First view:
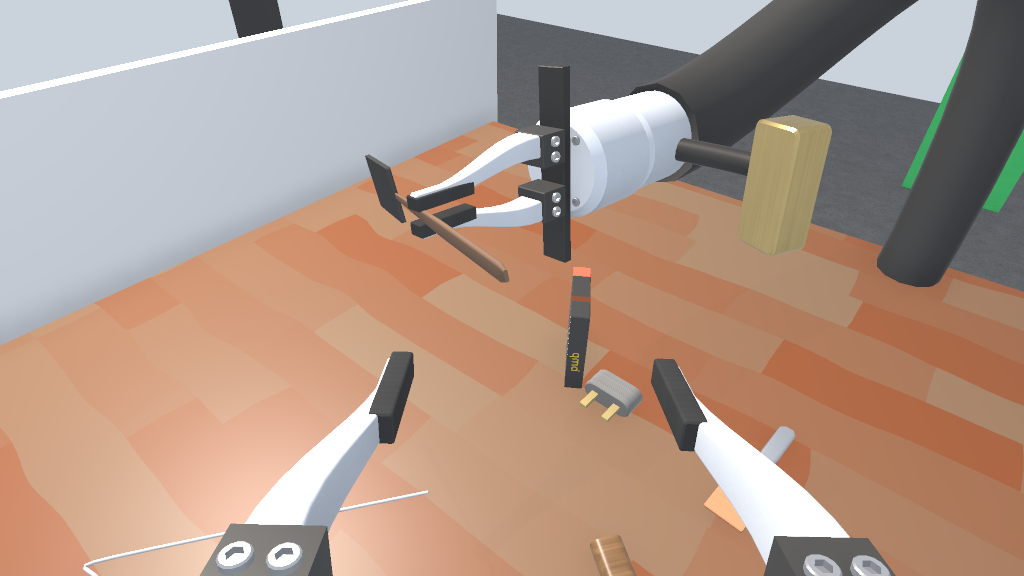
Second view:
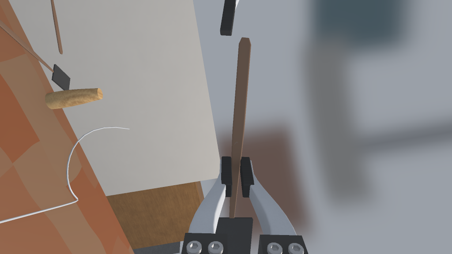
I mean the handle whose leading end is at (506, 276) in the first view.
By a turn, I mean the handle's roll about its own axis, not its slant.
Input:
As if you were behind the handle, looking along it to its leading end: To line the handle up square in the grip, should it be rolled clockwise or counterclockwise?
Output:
Counterclockwise
